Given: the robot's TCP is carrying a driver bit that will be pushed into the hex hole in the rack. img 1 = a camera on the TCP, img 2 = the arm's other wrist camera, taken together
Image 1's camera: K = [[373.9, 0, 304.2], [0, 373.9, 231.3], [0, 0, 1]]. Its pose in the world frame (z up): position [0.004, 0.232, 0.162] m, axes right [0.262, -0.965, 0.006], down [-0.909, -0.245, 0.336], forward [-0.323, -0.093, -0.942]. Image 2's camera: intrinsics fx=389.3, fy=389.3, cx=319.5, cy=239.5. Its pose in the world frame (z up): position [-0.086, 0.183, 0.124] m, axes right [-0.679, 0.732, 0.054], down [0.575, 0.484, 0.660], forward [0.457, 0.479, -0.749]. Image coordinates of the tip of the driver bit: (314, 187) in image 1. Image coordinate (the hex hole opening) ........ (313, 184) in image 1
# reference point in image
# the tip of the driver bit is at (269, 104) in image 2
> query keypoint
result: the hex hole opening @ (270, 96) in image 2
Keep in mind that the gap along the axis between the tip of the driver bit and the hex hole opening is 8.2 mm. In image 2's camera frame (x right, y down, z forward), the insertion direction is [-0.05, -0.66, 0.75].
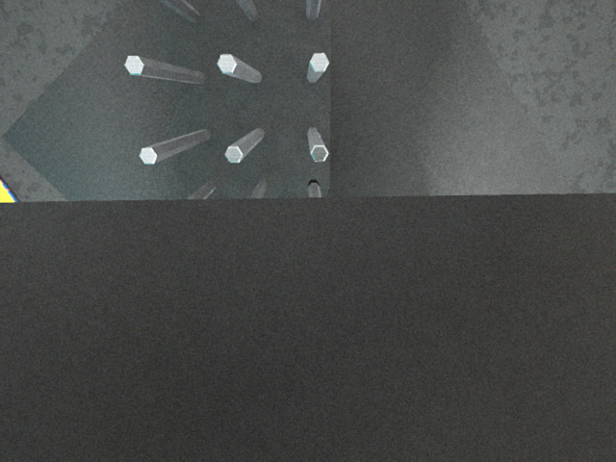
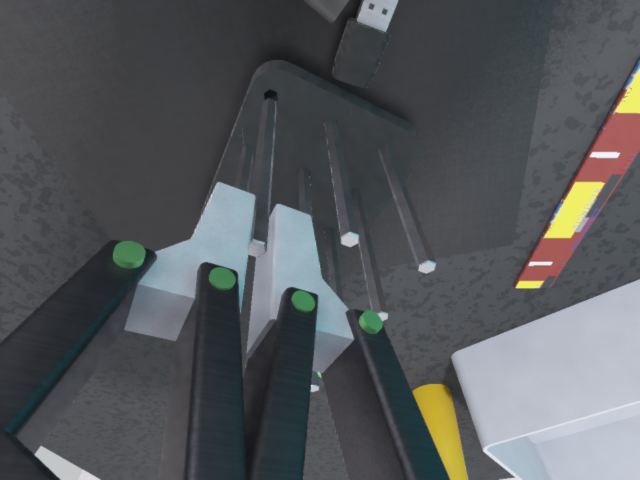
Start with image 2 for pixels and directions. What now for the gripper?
It's lined up and straight, so push it straight in.
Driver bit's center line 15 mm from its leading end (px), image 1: (314, 194)
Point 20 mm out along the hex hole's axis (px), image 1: (314, 193)
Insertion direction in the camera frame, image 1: [-0.01, -0.34, 0.94]
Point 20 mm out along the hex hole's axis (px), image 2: (268, 118)
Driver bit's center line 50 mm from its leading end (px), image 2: (262, 175)
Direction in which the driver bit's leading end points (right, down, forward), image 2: [-0.06, -0.66, 0.75]
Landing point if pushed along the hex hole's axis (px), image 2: (270, 96)
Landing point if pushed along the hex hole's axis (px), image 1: (313, 184)
